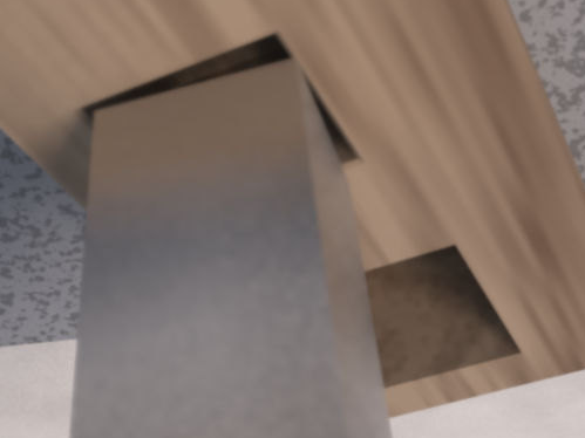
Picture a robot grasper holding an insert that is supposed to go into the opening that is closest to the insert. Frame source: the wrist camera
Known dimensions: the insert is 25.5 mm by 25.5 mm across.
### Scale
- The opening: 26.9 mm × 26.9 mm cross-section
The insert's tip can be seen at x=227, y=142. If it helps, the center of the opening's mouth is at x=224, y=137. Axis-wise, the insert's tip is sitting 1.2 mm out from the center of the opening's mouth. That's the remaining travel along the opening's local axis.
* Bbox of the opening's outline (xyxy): [80, 36, 359, 221]
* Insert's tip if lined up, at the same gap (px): x=224, y=145
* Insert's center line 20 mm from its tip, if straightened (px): x=234, y=280
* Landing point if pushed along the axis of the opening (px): x=226, y=135
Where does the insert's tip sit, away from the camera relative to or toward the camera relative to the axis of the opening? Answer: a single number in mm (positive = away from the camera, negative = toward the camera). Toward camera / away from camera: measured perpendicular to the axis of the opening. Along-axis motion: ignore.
-0.5
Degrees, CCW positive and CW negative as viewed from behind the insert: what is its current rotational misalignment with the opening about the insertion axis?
-8°
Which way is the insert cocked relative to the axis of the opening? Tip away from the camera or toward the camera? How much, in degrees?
0°
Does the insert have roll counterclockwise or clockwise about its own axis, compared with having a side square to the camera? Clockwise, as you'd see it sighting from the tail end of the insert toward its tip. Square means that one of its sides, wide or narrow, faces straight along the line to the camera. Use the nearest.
Counterclockwise
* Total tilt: 0°
